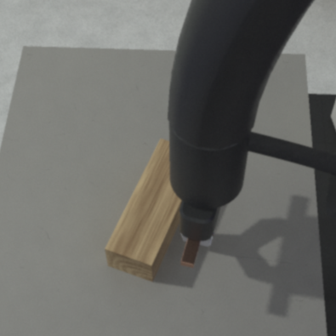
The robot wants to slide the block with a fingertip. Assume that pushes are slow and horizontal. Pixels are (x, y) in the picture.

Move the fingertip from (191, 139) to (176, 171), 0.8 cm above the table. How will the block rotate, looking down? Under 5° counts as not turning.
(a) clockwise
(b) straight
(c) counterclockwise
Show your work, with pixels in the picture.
In the picture, it goes mostly down.
The center of mass is at (156, 207). Projected to the push's height, it's at (157, 212).
The push's line passes through the center of mass.
Pushing down, through the center of mass, slides it with almost no turn.
Answer: b
